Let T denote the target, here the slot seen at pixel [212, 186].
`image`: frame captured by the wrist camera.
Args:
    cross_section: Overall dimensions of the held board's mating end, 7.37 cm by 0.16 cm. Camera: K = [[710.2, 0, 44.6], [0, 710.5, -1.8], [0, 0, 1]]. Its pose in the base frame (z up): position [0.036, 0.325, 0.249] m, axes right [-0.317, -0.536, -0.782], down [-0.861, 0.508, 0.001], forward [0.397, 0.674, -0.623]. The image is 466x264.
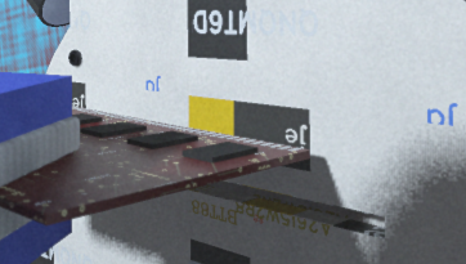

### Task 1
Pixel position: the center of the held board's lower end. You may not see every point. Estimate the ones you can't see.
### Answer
(163, 126)
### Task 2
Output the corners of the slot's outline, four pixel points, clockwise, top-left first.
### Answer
(95, 152), (384, 217), (384, 238), (95, 166)
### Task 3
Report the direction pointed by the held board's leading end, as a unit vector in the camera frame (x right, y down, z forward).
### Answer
[0.78, 0.00, 0.62]
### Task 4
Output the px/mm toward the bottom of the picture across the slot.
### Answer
4.8
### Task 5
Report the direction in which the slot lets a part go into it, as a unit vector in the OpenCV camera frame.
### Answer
[0.78, 0.00, 0.62]
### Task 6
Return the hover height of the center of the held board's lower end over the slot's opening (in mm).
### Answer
4 mm
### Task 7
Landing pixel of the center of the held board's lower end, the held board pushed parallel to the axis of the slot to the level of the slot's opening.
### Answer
(174, 124)
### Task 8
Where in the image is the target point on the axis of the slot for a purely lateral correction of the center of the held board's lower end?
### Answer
(201, 189)
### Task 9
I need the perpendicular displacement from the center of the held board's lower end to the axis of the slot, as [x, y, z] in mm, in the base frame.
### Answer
[-16.2, -3.2, 0.0]
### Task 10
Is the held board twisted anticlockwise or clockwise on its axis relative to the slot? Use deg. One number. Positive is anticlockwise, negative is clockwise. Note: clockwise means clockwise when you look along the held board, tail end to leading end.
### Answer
-1.0
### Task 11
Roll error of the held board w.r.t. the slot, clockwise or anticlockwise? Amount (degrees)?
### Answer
Clockwise, 1.0 degrees
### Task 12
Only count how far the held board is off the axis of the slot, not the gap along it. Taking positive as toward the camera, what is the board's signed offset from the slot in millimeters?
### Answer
-6 mm
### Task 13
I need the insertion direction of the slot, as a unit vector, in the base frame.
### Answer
[0.00, 0.00, -1.00]
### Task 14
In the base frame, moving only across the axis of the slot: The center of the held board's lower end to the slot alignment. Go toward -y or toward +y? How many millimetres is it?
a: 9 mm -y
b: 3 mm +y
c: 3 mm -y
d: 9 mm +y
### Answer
c
